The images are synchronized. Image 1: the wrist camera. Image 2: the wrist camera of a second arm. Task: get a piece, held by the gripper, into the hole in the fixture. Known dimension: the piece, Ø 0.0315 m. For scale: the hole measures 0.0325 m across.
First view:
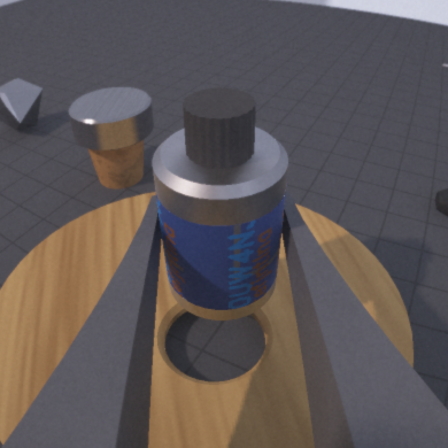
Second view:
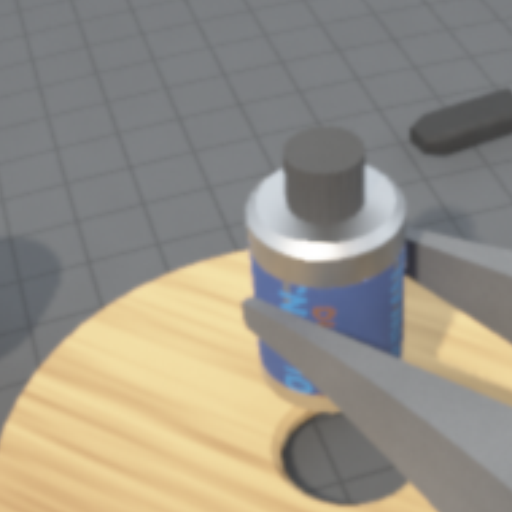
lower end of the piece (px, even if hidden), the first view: (222,281)
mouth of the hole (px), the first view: (214,334)
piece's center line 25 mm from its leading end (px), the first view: (221,219)
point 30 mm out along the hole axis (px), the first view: (211,272)
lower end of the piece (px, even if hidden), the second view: (331,366)
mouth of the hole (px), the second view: (350,443)
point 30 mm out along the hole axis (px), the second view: (345,348)
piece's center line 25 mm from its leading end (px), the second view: (328,280)
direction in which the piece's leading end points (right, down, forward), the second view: [-0.02, 0.65, 0.76]
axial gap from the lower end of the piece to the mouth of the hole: 18 mm
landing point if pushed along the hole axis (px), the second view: (335,421)
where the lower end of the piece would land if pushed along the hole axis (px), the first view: (223,316)
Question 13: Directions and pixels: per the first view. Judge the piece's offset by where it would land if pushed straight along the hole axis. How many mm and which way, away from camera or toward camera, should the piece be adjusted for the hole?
7 mm toward the camera.
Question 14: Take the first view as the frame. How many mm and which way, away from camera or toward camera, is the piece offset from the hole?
7 mm away from the camera.
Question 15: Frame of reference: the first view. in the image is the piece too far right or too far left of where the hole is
too far right
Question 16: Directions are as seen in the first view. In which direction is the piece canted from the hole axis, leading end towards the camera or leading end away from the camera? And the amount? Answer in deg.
1° away
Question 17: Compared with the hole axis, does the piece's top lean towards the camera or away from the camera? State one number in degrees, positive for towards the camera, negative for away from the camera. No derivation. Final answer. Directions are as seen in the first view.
1
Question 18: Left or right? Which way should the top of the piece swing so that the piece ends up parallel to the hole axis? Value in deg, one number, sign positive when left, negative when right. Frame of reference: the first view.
0
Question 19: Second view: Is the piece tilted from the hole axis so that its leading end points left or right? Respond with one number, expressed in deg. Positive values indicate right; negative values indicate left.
-1
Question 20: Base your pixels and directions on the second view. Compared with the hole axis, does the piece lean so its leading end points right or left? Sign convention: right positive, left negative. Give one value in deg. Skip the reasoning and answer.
-1
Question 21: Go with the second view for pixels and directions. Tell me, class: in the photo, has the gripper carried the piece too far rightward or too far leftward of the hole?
It has carried it too far leftward.
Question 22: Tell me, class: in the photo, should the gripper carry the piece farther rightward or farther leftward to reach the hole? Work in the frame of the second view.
It should carry it farther rightward.
